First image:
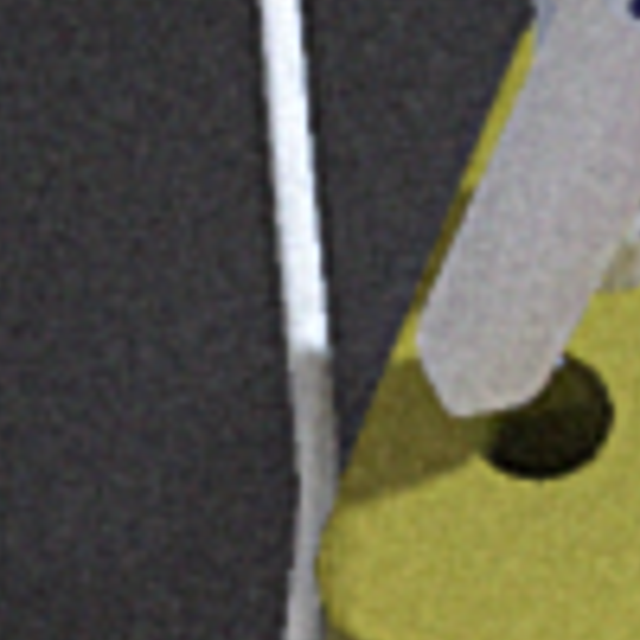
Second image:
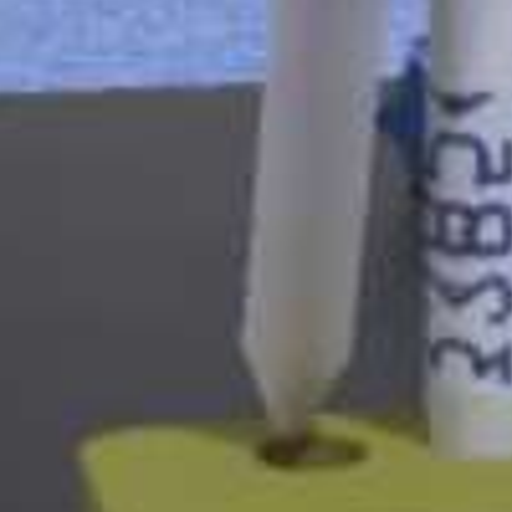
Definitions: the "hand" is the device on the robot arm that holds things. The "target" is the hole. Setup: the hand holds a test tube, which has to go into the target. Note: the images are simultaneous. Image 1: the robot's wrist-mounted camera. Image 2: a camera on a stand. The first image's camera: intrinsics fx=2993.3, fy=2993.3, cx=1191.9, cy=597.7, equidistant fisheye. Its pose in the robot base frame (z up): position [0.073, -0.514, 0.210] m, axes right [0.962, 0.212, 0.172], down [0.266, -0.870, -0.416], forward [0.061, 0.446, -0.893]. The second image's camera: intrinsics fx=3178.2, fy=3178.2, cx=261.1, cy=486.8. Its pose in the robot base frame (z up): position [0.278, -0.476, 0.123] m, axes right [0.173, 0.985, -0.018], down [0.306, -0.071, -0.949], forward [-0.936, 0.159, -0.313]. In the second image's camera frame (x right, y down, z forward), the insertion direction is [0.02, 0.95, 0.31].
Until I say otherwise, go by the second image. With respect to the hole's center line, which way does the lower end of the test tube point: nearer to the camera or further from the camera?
Further
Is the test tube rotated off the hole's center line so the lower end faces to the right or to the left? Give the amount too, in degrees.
5° left
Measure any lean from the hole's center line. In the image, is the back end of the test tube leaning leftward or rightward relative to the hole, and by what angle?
Rightward, 5°
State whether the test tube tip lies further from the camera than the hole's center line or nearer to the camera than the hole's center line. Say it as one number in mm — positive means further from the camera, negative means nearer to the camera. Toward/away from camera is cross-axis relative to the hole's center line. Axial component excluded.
4.7
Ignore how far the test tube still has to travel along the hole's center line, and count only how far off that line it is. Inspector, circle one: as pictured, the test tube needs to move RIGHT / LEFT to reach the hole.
Right
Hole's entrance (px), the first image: [538, 414]
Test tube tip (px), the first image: [459, 400]
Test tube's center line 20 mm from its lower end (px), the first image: [534, 245]
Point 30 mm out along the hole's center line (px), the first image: [528, 147]
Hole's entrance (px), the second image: [310, 452]
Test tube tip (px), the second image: [289, 430]
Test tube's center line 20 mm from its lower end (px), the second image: [309, 209]
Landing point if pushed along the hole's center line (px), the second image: [289, 435]
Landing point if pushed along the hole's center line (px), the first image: [460, 404]
